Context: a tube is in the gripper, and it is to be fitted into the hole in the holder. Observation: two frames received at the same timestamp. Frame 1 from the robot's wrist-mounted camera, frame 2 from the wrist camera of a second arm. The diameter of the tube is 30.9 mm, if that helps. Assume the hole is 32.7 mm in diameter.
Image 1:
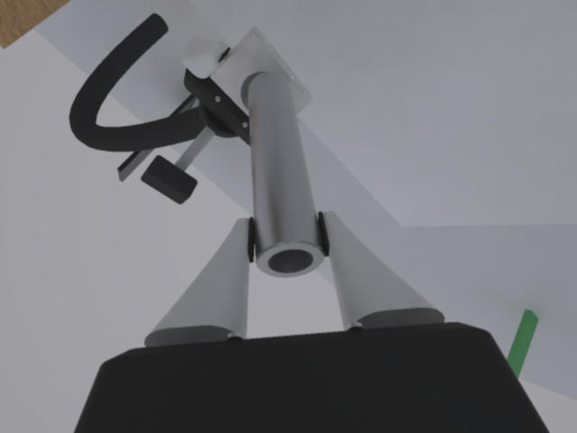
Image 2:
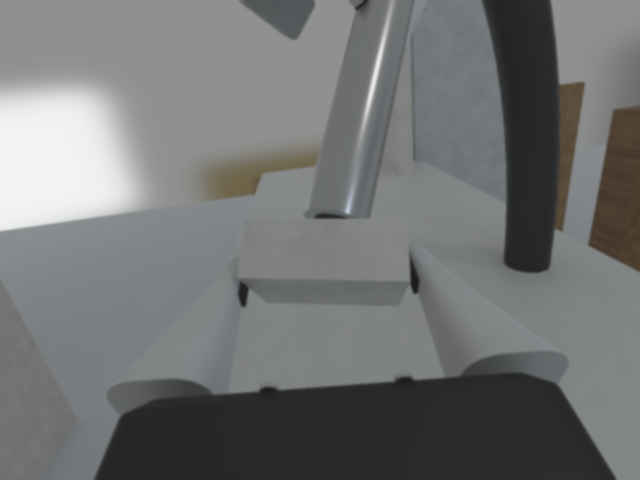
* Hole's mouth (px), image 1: [262, 94]
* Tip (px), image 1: [269, 93]
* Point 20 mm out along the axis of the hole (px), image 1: [262, 104]
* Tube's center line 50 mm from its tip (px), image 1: [275, 136]
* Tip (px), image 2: [335, 221]
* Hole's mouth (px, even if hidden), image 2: [333, 237]
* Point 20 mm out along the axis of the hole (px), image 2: [334, 197]
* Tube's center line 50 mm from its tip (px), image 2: [356, 129]
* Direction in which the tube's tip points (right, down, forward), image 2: [-0.23, 0.94, -0.25]
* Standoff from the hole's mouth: 10.8 mm
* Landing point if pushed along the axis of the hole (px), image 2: [334, 243]
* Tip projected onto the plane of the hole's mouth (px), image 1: [269, 88]
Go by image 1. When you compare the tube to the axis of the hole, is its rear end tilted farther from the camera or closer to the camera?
Farther
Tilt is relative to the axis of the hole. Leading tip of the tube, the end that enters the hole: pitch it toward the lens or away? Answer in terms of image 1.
Away
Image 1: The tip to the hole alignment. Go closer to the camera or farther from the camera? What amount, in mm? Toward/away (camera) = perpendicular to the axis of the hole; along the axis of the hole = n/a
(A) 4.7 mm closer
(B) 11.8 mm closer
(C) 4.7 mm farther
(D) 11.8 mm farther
C
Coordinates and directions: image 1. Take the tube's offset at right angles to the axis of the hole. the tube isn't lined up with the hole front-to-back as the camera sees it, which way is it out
forward, toward the camera
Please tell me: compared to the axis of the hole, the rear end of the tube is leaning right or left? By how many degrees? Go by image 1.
Right, 3°
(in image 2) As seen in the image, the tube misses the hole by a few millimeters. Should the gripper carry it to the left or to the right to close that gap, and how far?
To the left, 0.7 mm
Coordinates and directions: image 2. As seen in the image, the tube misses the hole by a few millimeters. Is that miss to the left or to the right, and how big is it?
To the right, 0.7 mm
